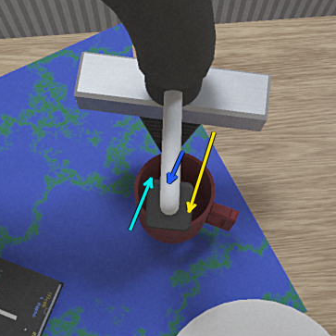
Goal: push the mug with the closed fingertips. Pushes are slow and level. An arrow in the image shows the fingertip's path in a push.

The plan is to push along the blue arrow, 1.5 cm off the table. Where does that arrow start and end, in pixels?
From [182, 152] to [169, 182]

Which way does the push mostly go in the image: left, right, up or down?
down

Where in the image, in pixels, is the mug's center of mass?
[178, 203]

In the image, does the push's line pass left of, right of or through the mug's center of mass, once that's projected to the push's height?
Left of it

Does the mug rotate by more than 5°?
Yes.
